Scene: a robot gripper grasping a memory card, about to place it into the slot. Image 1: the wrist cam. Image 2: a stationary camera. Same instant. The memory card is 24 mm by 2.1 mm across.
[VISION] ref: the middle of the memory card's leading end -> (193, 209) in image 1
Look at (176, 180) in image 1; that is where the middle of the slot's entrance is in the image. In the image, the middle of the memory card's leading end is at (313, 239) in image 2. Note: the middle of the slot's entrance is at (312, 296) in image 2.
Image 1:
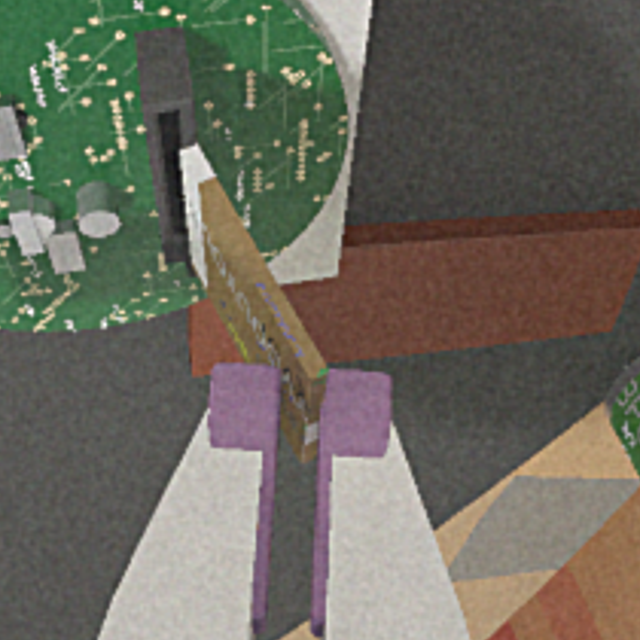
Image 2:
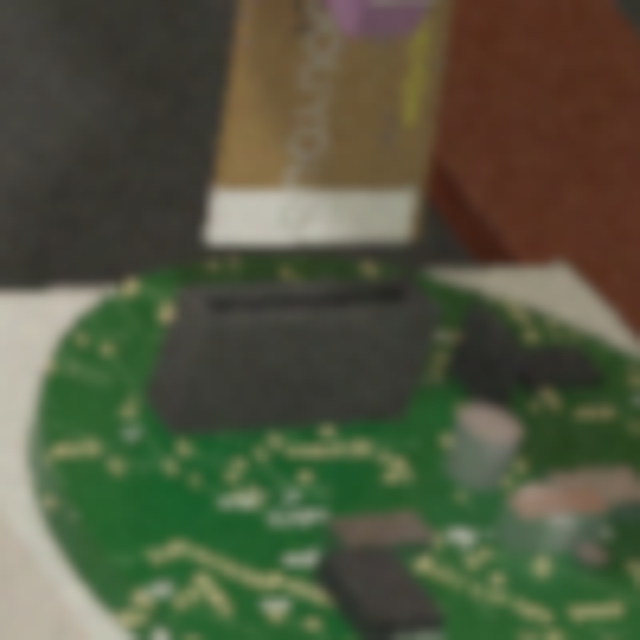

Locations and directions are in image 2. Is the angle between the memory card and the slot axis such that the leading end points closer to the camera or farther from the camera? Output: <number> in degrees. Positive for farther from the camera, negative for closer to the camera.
-13.5

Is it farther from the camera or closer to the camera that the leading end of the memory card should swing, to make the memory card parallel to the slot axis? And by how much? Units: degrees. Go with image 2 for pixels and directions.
13.5° farther

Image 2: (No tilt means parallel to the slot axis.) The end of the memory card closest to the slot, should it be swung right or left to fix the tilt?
It should be swung left.

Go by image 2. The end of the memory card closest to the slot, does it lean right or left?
It leans right.

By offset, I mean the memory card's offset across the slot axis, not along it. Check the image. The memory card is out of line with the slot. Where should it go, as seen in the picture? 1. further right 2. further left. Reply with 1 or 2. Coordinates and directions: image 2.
1

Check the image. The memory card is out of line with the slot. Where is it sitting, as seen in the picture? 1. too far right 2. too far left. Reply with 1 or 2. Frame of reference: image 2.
2

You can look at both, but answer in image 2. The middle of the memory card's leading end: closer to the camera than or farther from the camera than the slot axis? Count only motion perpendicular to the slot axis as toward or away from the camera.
Farther
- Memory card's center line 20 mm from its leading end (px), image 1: (264, 336)
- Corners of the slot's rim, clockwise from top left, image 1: (158, 116), (180, 113), (192, 235), (174, 237)
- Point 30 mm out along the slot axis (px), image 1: (208, 387)
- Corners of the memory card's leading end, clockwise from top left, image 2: (207, 238), (405, 234), (417, 240), (218, 245)
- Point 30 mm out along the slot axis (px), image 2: (395, 39)
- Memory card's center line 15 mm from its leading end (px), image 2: (334, 94)
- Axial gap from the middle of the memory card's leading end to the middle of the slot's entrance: 5.7 mm
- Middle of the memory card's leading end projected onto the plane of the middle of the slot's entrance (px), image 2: (297, 287)
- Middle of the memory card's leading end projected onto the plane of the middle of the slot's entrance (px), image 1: (188, 174)

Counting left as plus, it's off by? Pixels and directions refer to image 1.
-1.6 mm

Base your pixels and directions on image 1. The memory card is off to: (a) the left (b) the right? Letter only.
b
